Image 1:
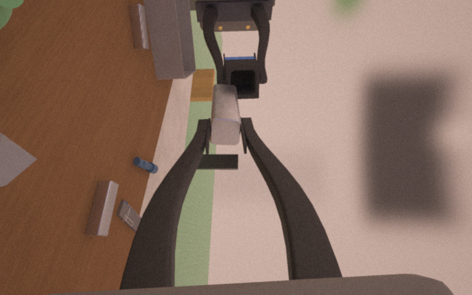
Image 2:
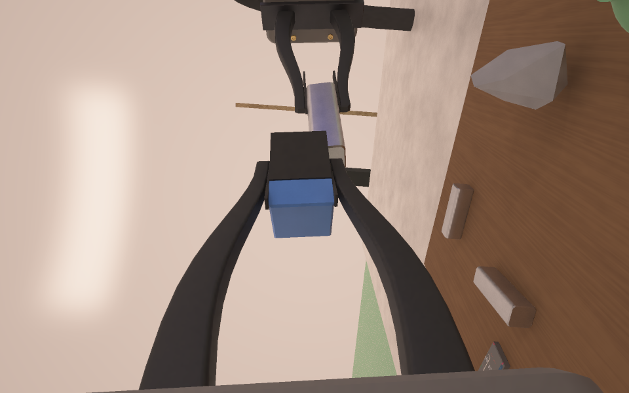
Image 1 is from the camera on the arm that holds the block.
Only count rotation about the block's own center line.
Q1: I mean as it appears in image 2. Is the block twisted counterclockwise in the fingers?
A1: yes
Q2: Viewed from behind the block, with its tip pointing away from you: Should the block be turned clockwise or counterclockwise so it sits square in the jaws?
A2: counterclockwise
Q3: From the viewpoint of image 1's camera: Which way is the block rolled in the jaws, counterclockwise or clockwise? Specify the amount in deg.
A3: 6 degrees clockwise
